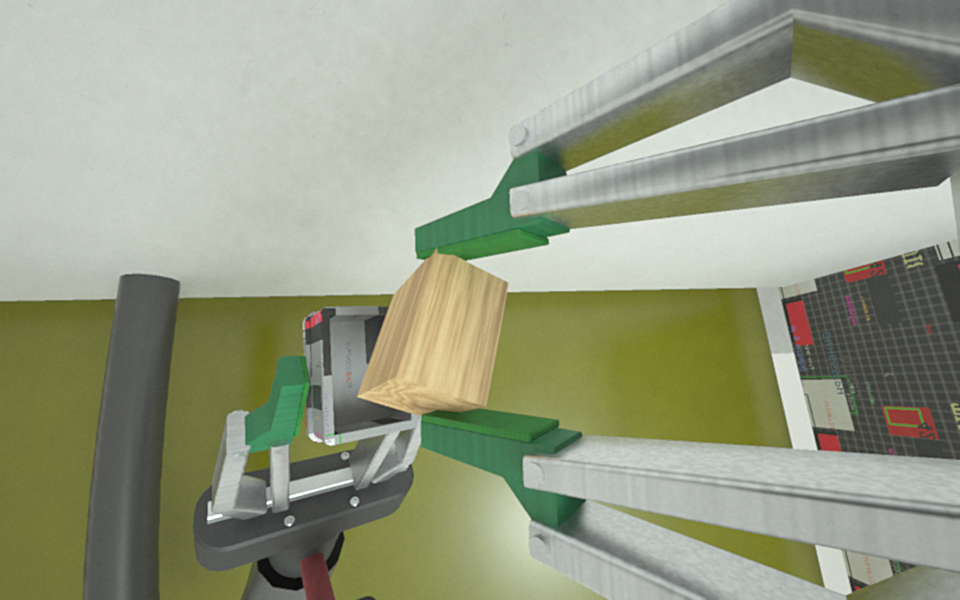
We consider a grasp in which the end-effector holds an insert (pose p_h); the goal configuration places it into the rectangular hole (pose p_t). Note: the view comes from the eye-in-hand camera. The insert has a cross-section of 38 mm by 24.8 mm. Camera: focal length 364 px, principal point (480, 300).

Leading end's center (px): (409, 354)
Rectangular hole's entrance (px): (372, 369)
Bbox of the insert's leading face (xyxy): [357, 294, 452, 418]
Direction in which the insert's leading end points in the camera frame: [-0.50, 0.33, 0.80]
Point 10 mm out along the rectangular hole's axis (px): (381, 368)
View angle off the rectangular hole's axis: 18°
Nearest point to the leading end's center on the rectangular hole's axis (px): (388, 368)
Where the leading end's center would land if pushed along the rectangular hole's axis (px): (392, 356)
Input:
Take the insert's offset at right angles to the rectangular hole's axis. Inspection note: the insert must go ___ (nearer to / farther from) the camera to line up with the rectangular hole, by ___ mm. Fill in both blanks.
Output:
Nearer to, 8 mm
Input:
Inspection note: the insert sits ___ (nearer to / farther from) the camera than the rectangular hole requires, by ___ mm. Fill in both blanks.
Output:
Farther from, 8 mm
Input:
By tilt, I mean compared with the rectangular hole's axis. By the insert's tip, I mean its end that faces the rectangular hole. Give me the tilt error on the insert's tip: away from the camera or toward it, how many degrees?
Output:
Away from the camera, 2°
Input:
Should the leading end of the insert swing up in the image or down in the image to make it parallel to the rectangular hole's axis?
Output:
Up
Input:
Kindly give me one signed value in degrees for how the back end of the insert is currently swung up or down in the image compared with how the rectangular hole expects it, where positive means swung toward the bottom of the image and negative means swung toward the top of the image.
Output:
-9°
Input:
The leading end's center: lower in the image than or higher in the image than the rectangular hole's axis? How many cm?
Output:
0.4 cm higher
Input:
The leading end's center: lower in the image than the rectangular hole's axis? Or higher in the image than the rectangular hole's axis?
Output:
Higher
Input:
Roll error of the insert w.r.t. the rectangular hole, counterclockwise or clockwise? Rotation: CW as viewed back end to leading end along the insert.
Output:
Clockwise
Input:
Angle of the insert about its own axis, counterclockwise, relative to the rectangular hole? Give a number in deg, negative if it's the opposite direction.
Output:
-25
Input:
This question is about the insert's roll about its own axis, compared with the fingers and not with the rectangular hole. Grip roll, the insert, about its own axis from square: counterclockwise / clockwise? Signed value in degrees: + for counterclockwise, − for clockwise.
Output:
-24
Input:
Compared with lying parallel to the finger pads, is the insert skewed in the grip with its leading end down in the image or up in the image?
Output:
Down
